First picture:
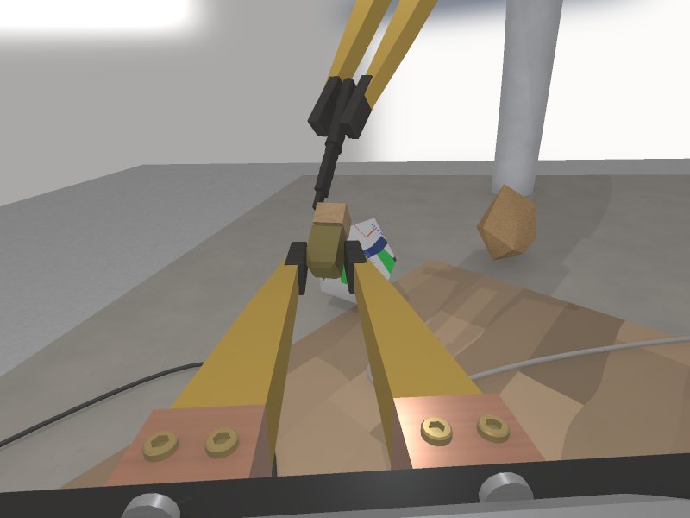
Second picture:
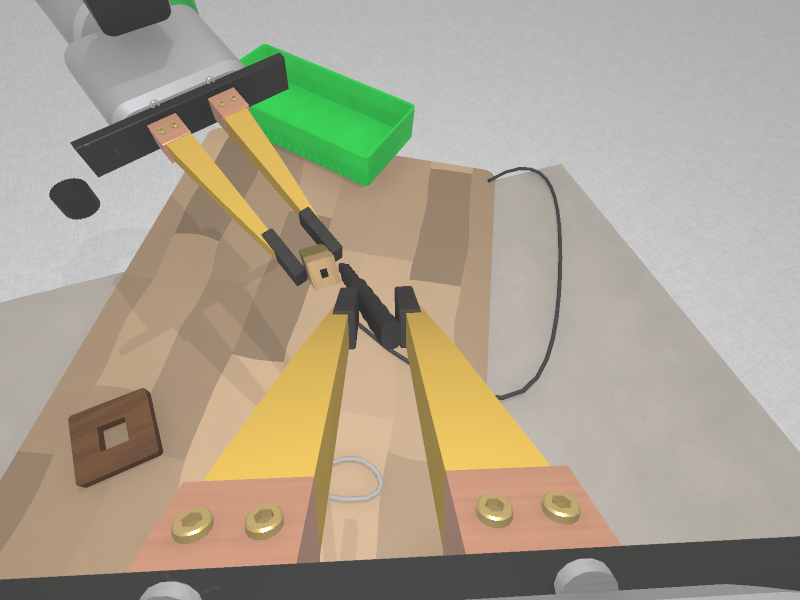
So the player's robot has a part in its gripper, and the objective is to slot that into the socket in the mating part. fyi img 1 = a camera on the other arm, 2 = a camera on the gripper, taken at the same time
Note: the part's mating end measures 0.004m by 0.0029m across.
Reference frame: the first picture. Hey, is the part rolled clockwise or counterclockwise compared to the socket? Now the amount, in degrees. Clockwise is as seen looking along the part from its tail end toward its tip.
Unclear from this view: somewhere between 21° clockwise and 9° counterclockwise. A closer look or another angle would help.
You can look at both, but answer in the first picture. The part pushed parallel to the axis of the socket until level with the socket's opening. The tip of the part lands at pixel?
[316, 210]
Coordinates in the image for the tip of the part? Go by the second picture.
[341, 266]
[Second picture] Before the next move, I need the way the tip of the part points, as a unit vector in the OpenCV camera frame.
[-0.31, -0.33, 0.89]
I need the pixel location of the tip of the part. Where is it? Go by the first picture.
[316, 209]
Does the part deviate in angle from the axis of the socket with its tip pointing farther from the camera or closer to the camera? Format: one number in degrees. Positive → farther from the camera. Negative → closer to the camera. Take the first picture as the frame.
1
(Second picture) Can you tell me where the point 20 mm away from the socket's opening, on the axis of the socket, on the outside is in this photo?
[332, 285]
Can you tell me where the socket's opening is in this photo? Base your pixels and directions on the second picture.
[324, 273]
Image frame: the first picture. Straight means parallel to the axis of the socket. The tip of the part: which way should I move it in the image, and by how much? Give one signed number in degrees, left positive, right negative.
-2°
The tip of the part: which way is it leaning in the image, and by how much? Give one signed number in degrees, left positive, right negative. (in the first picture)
2°
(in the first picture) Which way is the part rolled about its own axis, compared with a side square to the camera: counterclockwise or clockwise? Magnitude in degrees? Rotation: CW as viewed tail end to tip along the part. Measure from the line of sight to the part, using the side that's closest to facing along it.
Unclear from this view: probably between 62° clockwise and 10° clockwise. A closer look or another angle would help.
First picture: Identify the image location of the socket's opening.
[334, 211]
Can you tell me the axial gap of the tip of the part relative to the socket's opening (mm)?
0.6 mm
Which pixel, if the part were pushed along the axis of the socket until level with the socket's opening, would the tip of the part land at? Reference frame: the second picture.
[341, 266]
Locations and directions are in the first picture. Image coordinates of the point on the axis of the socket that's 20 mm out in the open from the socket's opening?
[342, 177]
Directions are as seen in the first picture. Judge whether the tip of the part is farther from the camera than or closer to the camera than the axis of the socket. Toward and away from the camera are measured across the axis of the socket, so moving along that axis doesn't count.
farther
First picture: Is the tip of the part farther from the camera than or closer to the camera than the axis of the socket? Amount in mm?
farther, 2.3 mm
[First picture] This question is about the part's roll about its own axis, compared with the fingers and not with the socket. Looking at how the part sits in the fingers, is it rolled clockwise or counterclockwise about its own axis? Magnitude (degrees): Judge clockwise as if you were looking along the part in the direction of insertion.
Unclear from this view: somewhere between 6° clockwise and 24° counterclockwise. I'd look again from closer, or from another side.
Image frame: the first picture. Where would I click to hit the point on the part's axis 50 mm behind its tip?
[338, 129]
